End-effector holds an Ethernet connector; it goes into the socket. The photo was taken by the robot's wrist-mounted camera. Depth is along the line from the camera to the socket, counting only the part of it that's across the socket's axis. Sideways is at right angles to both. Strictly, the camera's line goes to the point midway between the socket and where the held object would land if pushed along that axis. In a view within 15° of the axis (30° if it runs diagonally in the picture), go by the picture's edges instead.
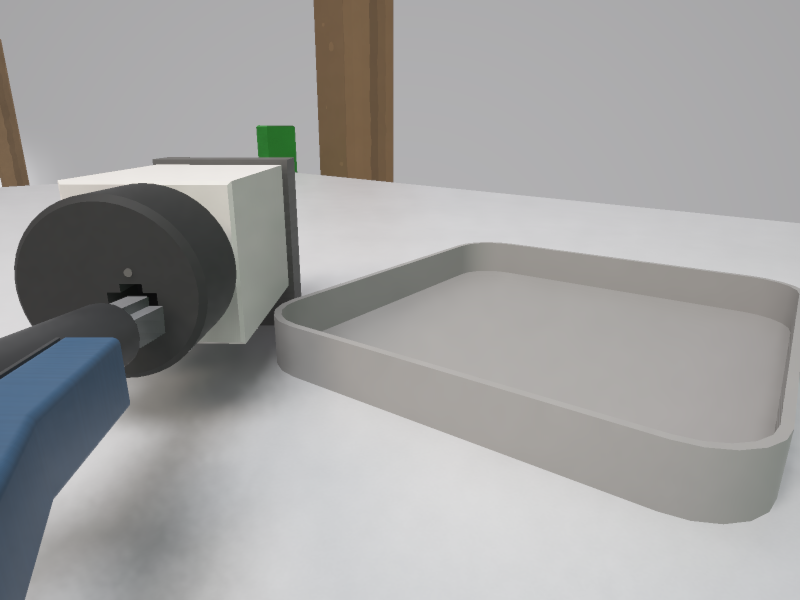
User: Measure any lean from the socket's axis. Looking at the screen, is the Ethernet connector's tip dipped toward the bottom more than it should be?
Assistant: Yes
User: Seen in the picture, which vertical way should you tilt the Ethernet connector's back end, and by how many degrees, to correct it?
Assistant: Down, 5°
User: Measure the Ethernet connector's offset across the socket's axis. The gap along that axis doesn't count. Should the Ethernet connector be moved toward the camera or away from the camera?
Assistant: away from the camera
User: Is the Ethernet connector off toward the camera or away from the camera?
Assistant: toward the camera
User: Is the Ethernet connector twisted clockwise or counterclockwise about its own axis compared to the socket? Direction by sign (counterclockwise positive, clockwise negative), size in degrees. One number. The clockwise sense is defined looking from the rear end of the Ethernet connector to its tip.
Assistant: 0
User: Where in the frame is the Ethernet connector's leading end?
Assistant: (140, 319)
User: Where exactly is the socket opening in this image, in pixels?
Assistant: (133, 306)
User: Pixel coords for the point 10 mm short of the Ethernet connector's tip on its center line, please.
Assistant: (119, 329)
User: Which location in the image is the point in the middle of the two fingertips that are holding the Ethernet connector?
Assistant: (19, 372)
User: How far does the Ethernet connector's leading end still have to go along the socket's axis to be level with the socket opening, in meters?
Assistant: 0.002 m
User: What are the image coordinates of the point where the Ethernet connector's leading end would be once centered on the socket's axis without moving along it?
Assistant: (129, 309)
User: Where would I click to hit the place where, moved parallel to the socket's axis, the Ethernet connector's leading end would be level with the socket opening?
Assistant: (144, 315)
